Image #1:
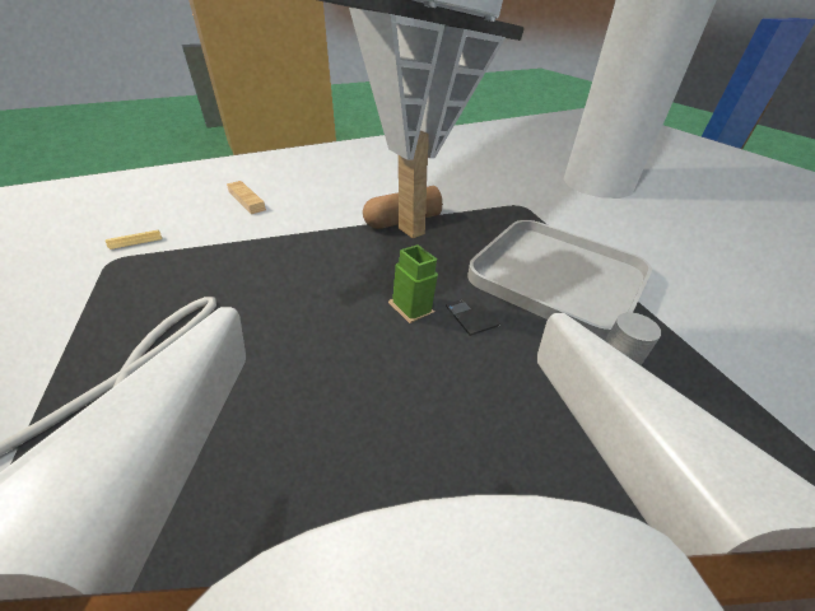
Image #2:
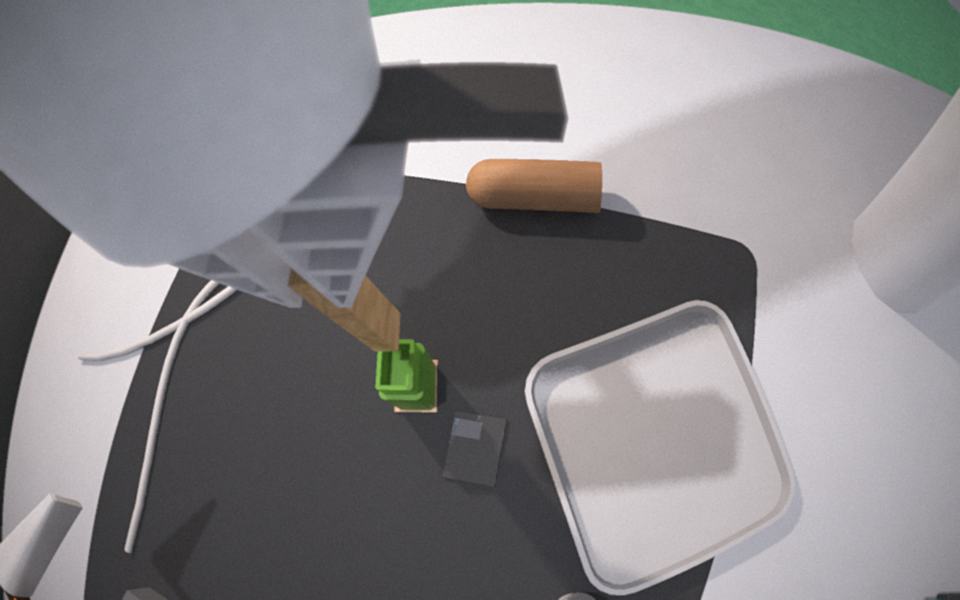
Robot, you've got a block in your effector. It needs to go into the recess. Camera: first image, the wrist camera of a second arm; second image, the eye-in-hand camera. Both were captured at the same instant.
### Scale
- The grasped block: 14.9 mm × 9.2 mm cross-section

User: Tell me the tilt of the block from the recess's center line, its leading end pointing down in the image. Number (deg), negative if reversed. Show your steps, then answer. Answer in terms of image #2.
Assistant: Leading end at [387, 332]
20 mm back along its center line: [366, 313]
If it were straight, that would be at [372, 313]
The difference has a component of 0.1 px up in the image
At about 2.8 px/mm, that's 0.1 / 2.8 = 0.0 mm
Its tail end leans asin(0.0 / 20) = 0° that way
Final answer: 0
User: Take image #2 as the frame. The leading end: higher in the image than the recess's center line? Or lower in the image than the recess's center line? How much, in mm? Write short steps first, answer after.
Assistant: Leading end at [387, 332], recess at [394, 364]
Gap along the axis ≈ 12.2 mm
Pushed straight in, it lands at [395, 342]
Its miss has a component of 22.2 px up in the image
Scale that way ≈ 2.41 px/mm
Offset = 22.2 / 2.41 = 9.2 mm
Final answer: higher, 9.2 mm
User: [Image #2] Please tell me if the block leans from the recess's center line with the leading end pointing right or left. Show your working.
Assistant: Leading end at [387, 332]
20 mm back along its center line: [366, 313]
If it were straight, that would be at [372, 313]
The difference has a component of 6.1 px left
At about 2.81 px/mm, that's 6.1 / 2.81 = 2.2 mm
Its tail end leans asin(2.2 / 20) = 6° that way, so its leading end points right
Final answer: right
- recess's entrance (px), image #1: [418, 254]
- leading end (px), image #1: [411, 231]
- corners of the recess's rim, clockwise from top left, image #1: [403, 250], [417, 246], [434, 258], [419, 263]
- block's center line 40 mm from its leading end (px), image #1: [412, 167]
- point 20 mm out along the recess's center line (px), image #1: [422, 225]
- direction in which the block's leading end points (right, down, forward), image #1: [0.00, 0.74, 0.67]
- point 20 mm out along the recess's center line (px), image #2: [380, 350]
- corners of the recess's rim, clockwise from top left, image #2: [382, 343], [410, 343], [408, 385], [379, 385]
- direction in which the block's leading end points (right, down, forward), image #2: [0.17, 0.39, 0.91]
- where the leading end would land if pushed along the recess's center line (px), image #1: [409, 248]
